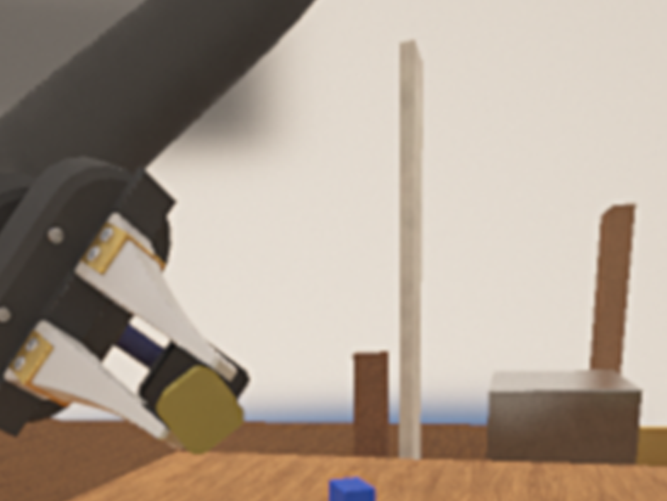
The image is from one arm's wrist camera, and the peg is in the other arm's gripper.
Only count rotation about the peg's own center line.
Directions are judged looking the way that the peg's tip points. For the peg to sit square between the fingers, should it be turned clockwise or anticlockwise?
Clockwise
